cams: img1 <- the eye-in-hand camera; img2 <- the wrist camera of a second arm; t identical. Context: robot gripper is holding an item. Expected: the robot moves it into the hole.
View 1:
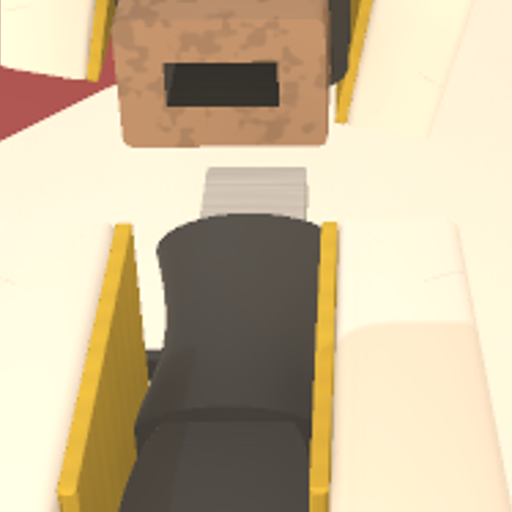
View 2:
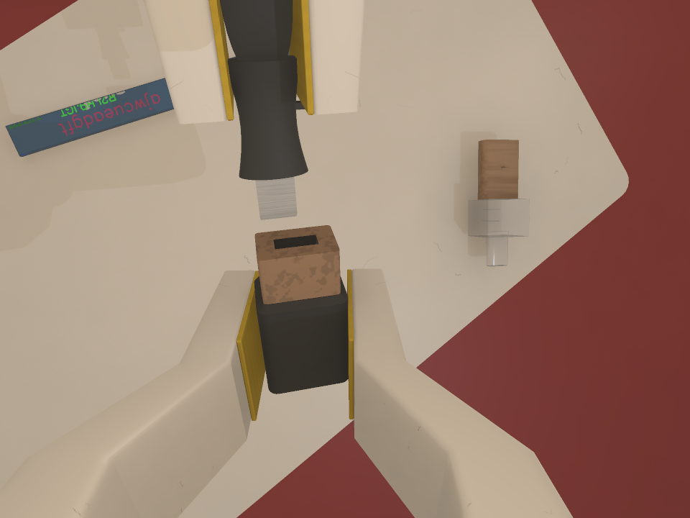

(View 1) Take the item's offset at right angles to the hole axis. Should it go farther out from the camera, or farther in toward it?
Farther in toward the camera, 6.4 mm.
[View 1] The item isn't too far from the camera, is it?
Yes, it is.
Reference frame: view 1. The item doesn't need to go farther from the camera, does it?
No, it doesn't.
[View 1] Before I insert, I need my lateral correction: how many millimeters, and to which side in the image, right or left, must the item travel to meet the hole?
3.6 mm, left
